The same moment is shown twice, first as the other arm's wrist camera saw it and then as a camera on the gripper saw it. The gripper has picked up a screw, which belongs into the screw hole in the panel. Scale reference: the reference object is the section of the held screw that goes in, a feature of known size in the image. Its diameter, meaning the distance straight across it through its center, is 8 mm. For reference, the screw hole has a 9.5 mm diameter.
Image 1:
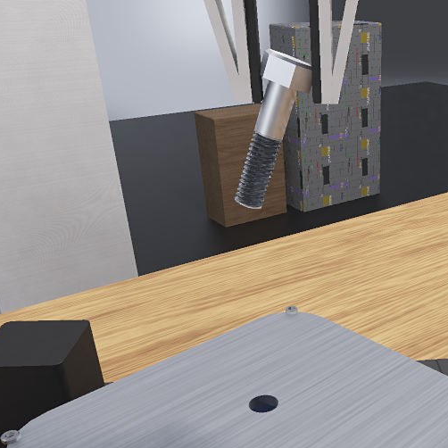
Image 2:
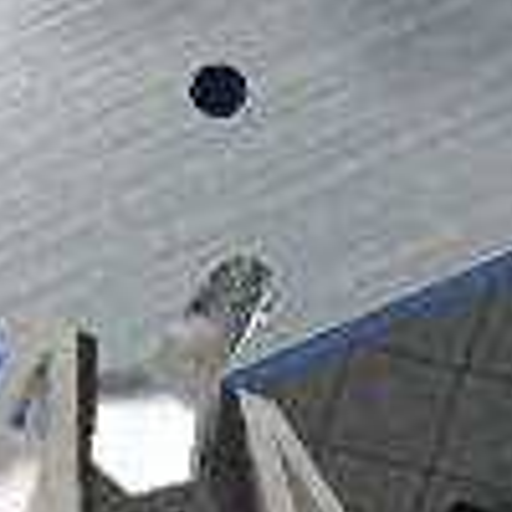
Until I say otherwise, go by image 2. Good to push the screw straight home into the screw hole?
Not yet. Tilt the screw's back end 19° right and 8° to the far side, pivoting on its tip. Move the screw 2.8 mm right and 3.8 mm to the near side. Then guide it straight in.
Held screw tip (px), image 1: x=248, y=203
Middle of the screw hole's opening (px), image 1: x=263, y=403
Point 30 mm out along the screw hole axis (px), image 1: x=255, y=322
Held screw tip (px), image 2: x=245, y=284
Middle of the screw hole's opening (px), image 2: x=218, y=90
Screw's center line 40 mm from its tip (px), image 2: x=137, y=431
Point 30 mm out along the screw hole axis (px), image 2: x=234, y=152
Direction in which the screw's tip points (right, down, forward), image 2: [0.35, -0.14, 0.93]
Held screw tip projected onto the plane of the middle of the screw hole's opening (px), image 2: x=207, y=116
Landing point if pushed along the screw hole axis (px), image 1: x=265, y=395

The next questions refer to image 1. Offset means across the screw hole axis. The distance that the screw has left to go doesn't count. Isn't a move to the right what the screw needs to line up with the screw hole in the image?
No

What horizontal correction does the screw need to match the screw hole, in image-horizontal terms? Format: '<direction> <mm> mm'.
left 0.9 mm
